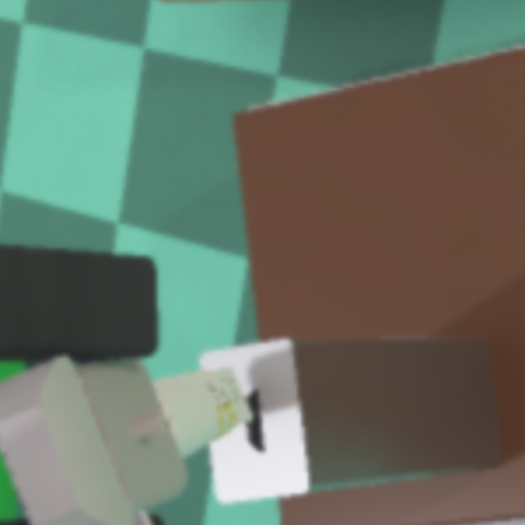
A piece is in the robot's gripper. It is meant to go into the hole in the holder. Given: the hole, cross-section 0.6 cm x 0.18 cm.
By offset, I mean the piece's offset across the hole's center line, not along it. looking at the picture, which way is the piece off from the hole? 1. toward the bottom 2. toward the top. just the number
2

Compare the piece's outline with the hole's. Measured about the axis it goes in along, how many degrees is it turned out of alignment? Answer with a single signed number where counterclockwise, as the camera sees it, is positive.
+13 degrees

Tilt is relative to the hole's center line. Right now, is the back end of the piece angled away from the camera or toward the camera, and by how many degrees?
Toward the camera, 17 degrees

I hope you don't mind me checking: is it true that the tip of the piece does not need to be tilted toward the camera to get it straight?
No

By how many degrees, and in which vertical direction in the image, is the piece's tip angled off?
4° up

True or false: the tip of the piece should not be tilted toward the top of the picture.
True

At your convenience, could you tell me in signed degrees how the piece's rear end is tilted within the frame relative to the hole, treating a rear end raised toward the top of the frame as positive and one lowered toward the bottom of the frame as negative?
-4°
